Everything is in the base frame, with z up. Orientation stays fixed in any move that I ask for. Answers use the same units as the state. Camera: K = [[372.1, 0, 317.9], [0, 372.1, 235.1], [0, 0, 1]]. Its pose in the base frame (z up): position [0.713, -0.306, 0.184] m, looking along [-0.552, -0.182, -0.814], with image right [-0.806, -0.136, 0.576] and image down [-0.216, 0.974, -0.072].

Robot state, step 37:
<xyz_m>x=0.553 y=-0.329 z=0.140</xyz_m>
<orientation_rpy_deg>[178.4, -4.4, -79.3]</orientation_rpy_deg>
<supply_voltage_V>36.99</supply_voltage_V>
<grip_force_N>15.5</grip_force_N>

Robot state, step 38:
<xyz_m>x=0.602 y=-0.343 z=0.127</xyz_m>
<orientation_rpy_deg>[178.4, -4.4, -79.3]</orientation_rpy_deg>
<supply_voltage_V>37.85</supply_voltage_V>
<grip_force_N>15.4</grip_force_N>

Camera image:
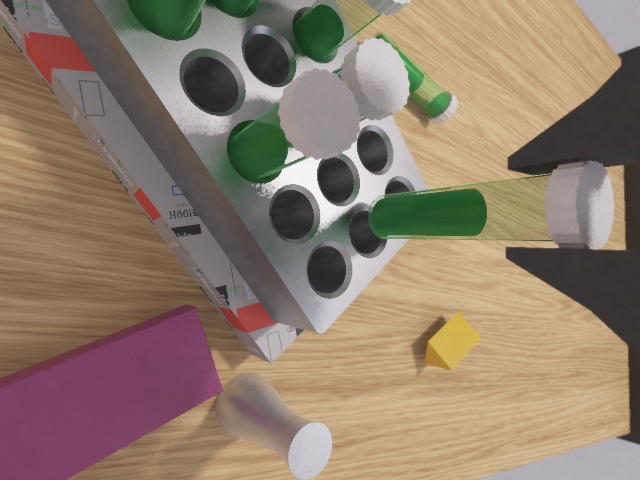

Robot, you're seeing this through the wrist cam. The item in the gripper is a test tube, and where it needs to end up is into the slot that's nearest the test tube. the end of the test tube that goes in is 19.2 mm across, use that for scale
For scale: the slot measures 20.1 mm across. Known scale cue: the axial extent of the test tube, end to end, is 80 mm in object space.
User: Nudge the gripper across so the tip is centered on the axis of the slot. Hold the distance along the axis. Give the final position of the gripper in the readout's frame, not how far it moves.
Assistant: x=0.602 y=-0.337 z=0.127
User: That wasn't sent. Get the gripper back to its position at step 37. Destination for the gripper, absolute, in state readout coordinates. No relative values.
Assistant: x=0.553 y=-0.329 z=0.140
